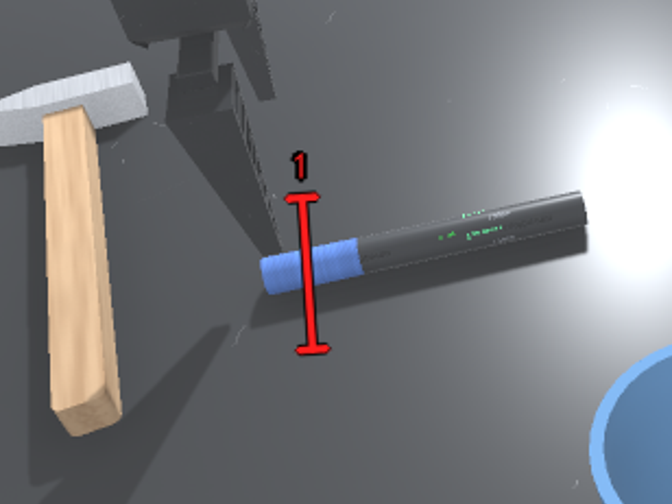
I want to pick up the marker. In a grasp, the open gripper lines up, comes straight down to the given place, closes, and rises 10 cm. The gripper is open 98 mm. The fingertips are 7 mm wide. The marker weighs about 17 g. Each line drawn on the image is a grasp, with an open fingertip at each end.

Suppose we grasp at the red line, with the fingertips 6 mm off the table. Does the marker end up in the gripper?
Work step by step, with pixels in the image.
Open fingertips: (302, 197) and (312, 349)
Way in: clear.
The fingers overlap it by 10 mm from their tips.
Width at the pads: 15 mm
Once gripped, the pads press on it head-on.
Weight: about 17 g
Center of mass: (428, 241), 53 mm horizontally from the middle of where it's gripped
The pads can hold that.
Answer: Yes.
